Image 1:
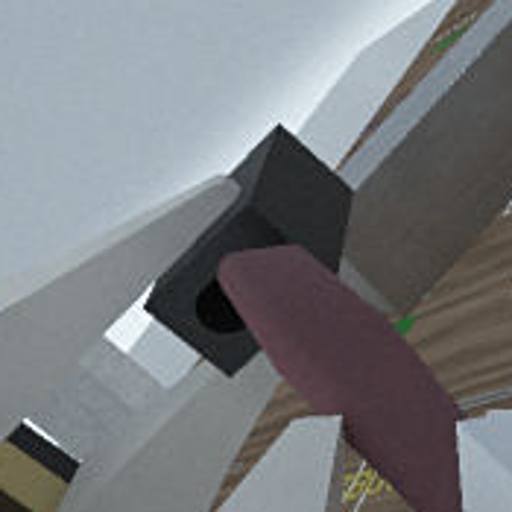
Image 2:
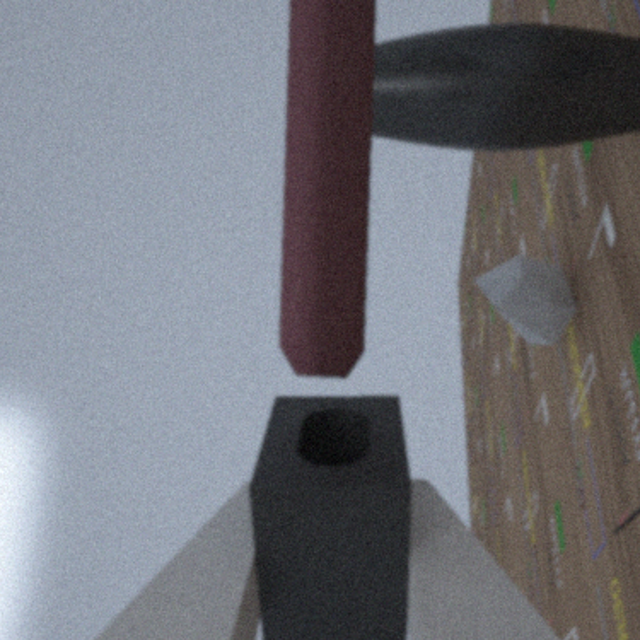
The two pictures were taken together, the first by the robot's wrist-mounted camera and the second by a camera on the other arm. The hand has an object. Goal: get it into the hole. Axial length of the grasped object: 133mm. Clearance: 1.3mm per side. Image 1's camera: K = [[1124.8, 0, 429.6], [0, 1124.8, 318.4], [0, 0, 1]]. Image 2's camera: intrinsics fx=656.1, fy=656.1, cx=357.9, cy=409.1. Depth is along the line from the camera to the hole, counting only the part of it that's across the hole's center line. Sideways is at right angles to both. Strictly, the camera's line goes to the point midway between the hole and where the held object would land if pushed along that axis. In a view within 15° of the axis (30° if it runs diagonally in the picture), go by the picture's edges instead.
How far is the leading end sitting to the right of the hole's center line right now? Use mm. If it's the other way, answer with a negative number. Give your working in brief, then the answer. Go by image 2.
Leading end at (322, 377), hole at (334, 435)
Gap along the axis ≈ 4.8 mm
Pushed straight in, it lands at (323, 407)
Its miss has a component of 10.4 px to the left
Scale that way ≈ 7.08 px/mm
Offset = 10.4 / 7.08 = 1.5 mm
=> -1.5

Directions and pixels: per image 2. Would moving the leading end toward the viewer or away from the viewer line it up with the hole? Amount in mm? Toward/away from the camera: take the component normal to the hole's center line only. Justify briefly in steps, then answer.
Image 2: leading end at (322, 377), hole at (334, 435)
Image 1: leading end at (261, 265), hole at (238, 294)
Let g be the gap along the axis, d the offset away from image 2's camera, and s the offset to the right in image 2
s ≈ -1.5 mm
In image 2 it looks 8.4 mm out along the axis: 0.89 g + 0.45 d = 8.4
In image 1 it looks -5.5 mm out along the axis: 0.49 g - 0.81 d + 0.31 s = -5.5
Solving: g = 4.8 mm, d = 9.1 mm
=> 9.1 mm toward

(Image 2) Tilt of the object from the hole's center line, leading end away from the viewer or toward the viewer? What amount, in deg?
24° toward

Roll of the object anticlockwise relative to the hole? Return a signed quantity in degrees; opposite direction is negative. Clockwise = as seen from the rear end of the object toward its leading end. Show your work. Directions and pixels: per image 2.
Across its leading end, its midline runs from (299, 375) to (343, 378)
Matched to the hole, that would run from (320, 376) to (323, 378)
So it's rolled about 42° clockwise
=> -42

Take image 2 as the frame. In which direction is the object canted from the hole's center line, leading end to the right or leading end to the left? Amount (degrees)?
4° left

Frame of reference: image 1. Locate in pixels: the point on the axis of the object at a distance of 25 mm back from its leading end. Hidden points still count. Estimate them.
(291, 298)

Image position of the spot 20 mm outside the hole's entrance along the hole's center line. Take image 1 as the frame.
(216, 357)

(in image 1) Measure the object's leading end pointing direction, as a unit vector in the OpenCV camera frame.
[-0.30, -0.22, 0.93]

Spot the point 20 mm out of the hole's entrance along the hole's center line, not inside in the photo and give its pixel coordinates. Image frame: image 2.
(330, 289)

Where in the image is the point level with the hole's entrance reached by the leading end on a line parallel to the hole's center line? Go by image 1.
(265, 252)
